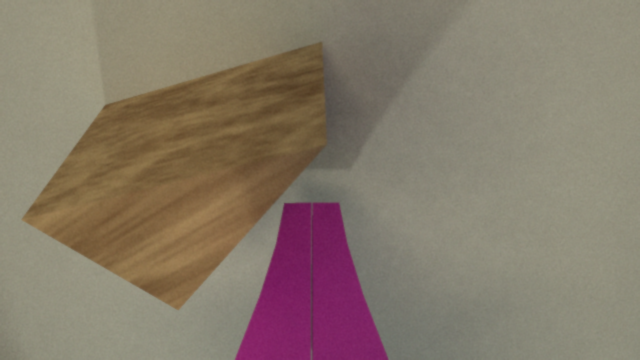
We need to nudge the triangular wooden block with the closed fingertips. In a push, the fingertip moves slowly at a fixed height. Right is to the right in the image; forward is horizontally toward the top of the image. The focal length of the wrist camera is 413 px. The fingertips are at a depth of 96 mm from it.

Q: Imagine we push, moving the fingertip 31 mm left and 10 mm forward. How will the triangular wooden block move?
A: It slides, and turns clockwise by about 50° (seen from above).

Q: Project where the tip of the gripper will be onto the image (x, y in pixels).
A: (169, 196)

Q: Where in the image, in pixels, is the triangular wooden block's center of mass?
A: (192, 168)

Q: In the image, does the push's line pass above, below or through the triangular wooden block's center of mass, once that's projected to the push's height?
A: Below it
